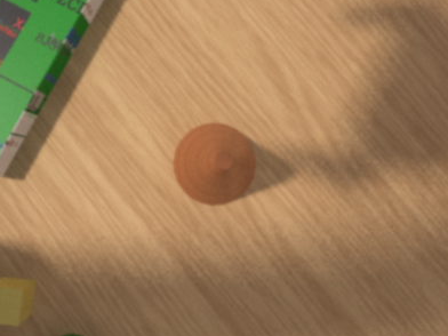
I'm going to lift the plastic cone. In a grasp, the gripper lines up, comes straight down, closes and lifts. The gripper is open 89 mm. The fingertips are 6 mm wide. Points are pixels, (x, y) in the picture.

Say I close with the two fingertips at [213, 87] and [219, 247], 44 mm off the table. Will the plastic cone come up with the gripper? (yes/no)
yes
